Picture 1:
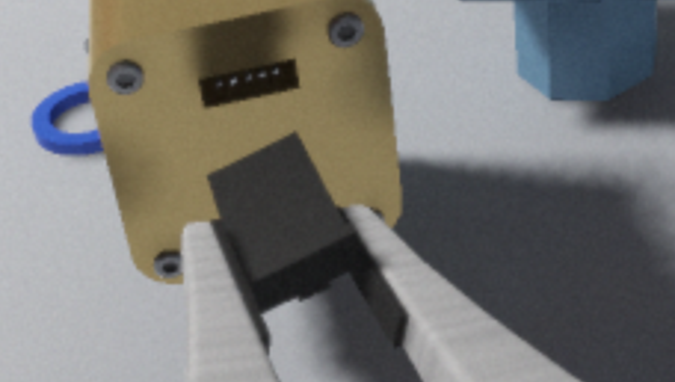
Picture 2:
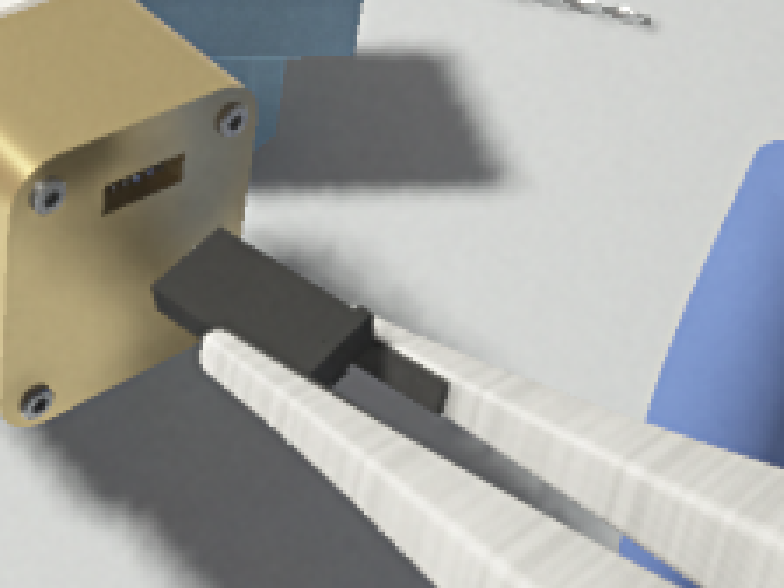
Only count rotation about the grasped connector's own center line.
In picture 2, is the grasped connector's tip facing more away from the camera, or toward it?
Away

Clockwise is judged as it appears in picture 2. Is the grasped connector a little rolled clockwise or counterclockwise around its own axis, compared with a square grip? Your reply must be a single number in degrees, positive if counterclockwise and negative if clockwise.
28

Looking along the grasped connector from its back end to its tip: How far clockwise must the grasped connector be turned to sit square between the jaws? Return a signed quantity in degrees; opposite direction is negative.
28
